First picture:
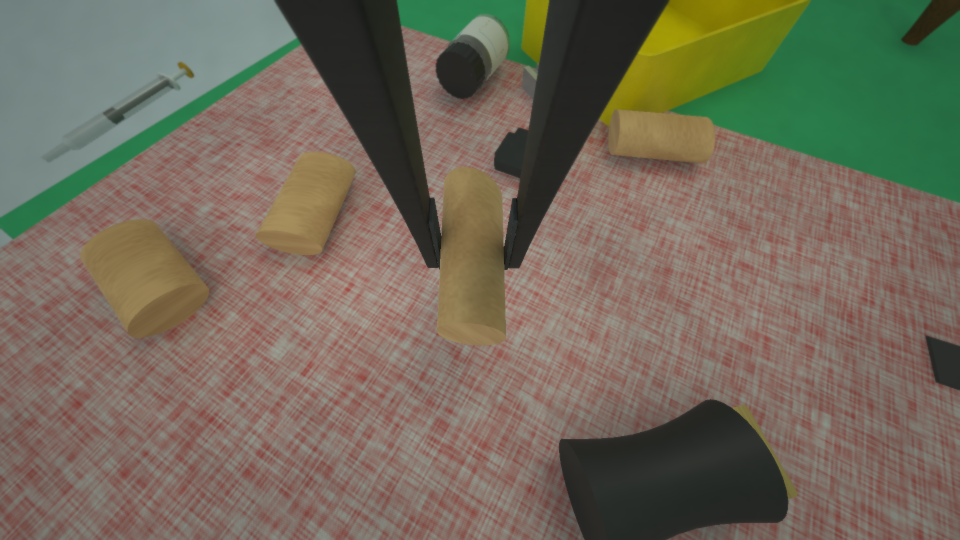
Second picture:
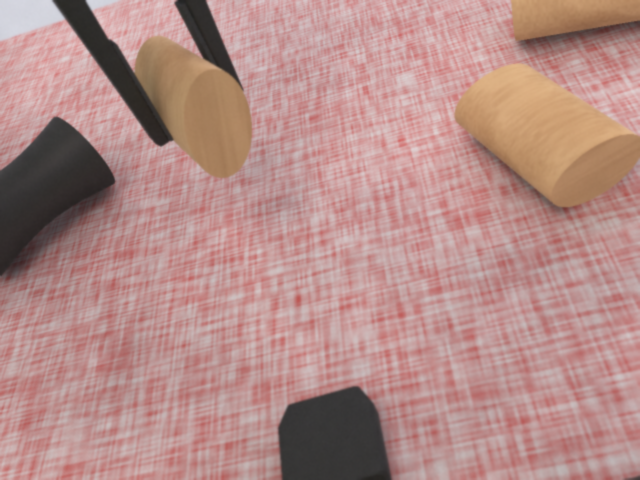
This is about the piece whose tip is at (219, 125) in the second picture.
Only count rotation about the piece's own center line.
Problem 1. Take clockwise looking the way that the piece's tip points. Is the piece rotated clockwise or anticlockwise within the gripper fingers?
anticlockwise

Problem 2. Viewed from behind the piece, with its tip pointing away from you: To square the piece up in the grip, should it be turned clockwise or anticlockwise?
clockwise

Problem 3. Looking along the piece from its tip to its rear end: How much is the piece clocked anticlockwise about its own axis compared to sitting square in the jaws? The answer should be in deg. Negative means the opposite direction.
-18

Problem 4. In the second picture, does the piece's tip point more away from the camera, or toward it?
toward
